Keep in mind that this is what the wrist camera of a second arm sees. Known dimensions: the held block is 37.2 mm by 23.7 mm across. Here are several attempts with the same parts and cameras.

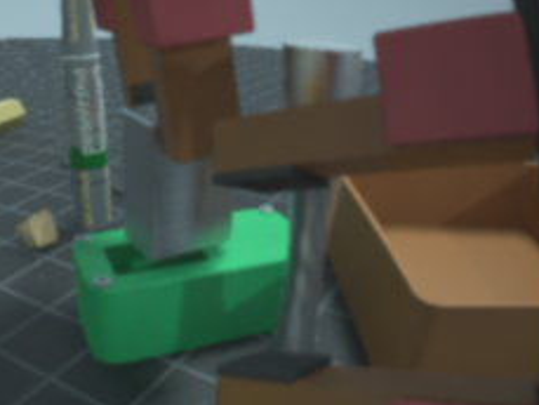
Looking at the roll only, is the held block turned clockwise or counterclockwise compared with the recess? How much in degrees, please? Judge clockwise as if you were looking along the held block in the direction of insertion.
11° counterclockwise
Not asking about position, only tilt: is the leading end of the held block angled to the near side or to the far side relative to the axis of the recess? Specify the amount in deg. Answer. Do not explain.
2° to the far side
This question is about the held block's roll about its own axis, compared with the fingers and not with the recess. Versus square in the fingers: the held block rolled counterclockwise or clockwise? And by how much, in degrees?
11° counterclockwise

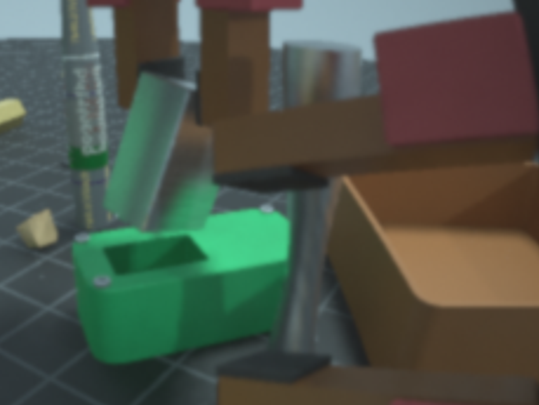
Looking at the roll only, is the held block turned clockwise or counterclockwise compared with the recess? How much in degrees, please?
27° counterclockwise
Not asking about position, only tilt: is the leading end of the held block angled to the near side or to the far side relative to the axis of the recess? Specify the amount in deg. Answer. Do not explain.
6° to the near side
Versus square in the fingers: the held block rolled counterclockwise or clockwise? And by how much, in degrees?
1° counterclockwise

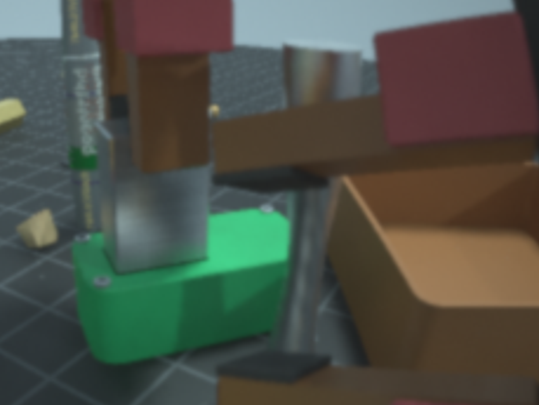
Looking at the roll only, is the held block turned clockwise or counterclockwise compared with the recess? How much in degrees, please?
0°
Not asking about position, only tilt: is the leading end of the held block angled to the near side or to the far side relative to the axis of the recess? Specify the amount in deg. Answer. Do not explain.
0°
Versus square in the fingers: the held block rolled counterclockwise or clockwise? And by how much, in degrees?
0°

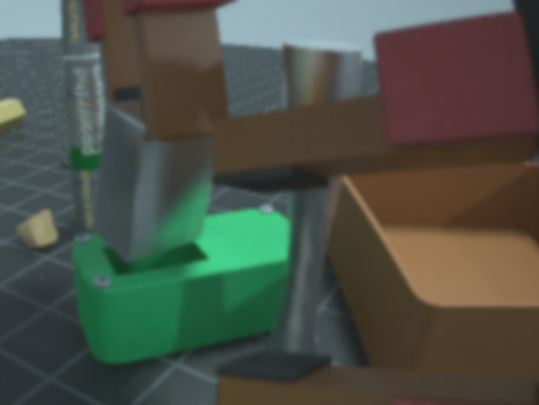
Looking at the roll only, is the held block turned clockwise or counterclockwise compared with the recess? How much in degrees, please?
19° counterclockwise
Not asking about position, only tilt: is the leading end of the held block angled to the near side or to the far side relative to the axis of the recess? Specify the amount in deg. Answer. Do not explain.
7° to the far side
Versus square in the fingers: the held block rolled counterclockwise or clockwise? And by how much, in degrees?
22° counterclockwise

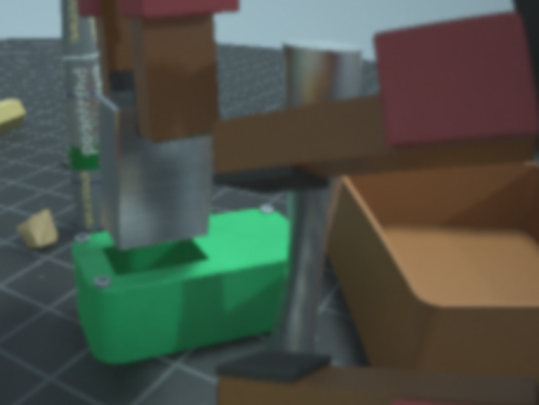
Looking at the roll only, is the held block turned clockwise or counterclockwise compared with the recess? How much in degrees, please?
3° counterclockwise
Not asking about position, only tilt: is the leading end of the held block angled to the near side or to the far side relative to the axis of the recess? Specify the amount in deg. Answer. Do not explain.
2° to the far side
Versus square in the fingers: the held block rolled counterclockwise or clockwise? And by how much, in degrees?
0°

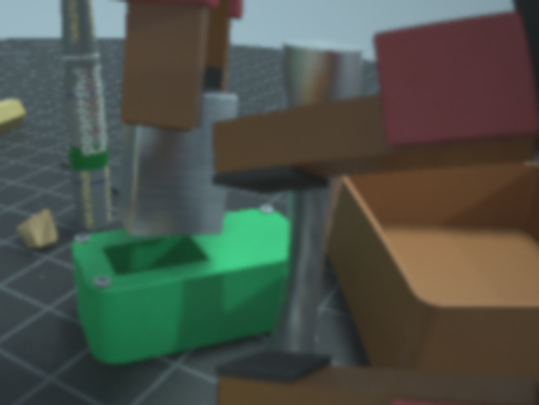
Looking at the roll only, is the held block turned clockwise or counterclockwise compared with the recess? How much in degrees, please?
3° clockwise
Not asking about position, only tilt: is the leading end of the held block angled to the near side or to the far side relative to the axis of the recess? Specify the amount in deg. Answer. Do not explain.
6° to the near side
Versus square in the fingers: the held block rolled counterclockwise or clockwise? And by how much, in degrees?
31° counterclockwise

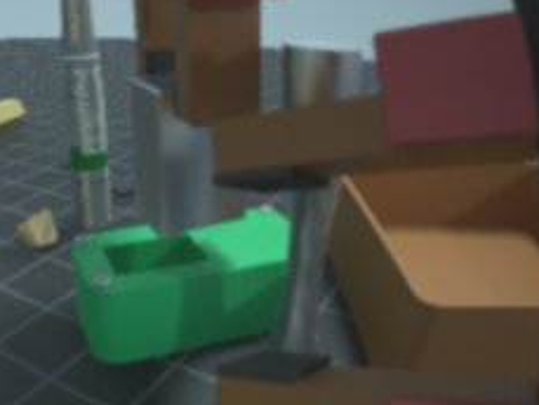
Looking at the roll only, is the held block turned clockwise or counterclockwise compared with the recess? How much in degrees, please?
6° counterclockwise
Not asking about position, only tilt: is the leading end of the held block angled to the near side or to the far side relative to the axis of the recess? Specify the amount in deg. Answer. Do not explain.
3° to the far side
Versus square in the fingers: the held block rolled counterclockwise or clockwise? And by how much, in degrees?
6° counterclockwise
